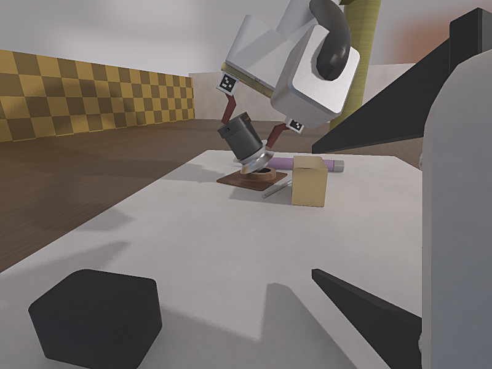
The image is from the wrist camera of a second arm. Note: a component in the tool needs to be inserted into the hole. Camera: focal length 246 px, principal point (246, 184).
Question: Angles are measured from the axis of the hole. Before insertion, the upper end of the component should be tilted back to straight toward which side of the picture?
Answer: Right
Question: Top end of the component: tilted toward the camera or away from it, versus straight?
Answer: Toward
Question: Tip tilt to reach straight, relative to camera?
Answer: 6° toward the camera.
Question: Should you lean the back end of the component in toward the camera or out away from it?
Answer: away
